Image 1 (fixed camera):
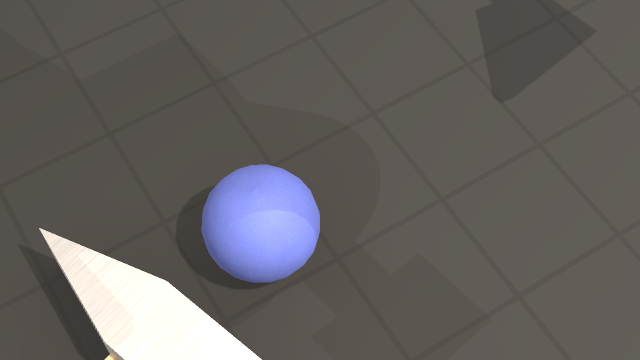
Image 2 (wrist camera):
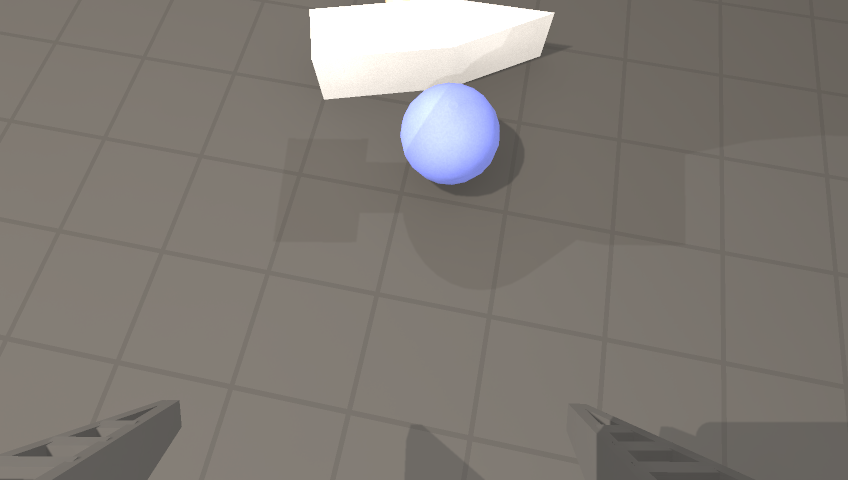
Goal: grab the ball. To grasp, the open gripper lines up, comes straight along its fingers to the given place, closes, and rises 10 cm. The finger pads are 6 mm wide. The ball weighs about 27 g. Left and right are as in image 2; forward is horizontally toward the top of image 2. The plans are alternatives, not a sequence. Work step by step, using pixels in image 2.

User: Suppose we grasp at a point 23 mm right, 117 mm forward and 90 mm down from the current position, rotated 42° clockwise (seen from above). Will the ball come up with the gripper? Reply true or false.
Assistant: Open fingertips: (385, 99) and (517, 203)
Their height above the table: 11 mm
Way in: clear.
The fingers overlap it by 31 mm from their tips.
Width at the pads: 43 mm
Once gripped, the pads press on it head-on.
Weight: about 27 g
Center of mass: (449, 134)
The pads can hold that.
Answer: true

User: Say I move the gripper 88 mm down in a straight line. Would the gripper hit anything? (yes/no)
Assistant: Path of the gripper's tip: (374, 415) to (395, 414)
Height above the table: 100 mm to 12 mm
Nothing is in the way.
Answer: no
